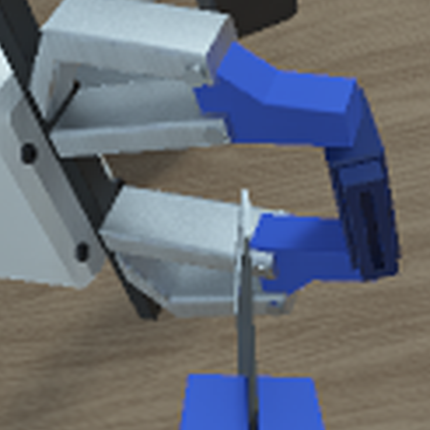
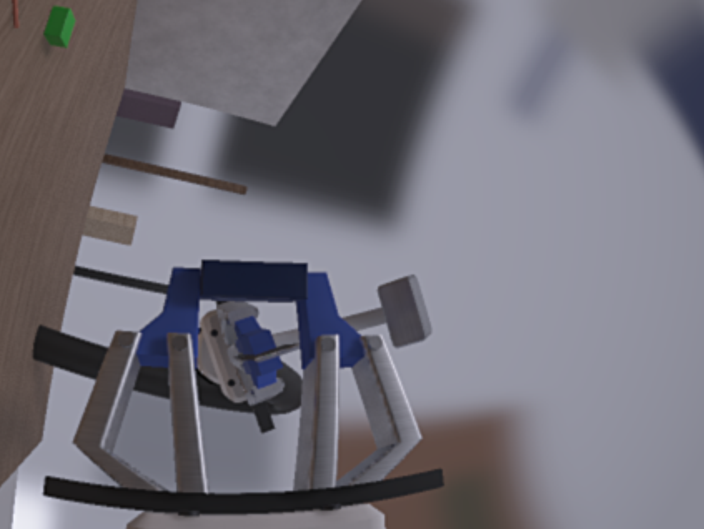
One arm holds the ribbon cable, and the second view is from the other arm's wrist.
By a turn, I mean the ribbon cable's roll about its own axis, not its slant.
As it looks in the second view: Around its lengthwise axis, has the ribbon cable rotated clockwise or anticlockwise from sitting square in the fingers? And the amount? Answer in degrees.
Clockwise, 3°
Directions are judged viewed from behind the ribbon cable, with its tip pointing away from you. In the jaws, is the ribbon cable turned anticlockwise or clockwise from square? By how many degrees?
Anticlockwise, 3°
